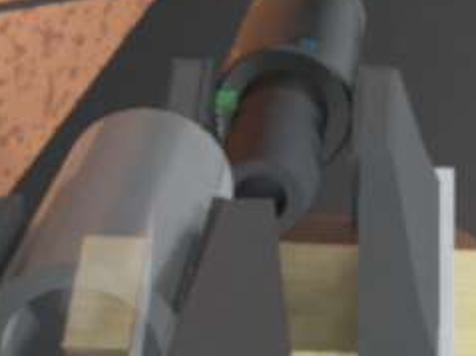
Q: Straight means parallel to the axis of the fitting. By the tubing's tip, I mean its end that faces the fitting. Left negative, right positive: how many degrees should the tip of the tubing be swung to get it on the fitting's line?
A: 2°
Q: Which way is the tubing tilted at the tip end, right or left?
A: Left
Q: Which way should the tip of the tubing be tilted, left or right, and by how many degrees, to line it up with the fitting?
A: Right, 2 degrees
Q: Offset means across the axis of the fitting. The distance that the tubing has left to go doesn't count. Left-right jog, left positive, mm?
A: -13.6 mm
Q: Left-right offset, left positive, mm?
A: 13.6 mm
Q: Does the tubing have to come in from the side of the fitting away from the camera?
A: No
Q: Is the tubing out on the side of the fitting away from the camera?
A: No
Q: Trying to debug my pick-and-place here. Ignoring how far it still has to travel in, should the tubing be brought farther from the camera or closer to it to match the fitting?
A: Farther
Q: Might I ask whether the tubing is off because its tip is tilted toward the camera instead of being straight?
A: Yes
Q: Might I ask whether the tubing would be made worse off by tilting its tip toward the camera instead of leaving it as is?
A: Yes
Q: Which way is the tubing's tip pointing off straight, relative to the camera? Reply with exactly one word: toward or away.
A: toward
